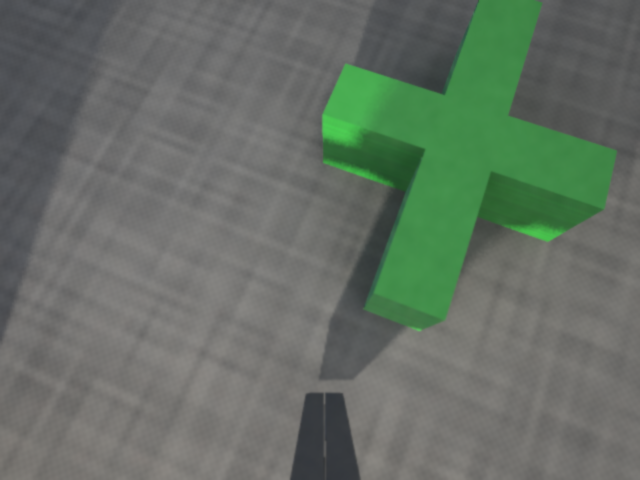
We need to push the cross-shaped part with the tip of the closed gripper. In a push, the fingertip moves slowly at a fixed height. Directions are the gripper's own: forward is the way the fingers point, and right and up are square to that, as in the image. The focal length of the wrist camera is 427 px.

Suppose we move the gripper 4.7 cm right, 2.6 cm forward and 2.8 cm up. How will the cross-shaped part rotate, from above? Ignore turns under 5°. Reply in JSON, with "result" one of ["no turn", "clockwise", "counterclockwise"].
{"result": "counterclockwise"}

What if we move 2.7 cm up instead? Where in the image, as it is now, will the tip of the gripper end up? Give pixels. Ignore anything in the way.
(323, 334)

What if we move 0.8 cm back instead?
(324, 423)

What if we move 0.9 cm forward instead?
(324, 381)

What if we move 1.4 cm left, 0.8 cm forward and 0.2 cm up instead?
(282, 379)
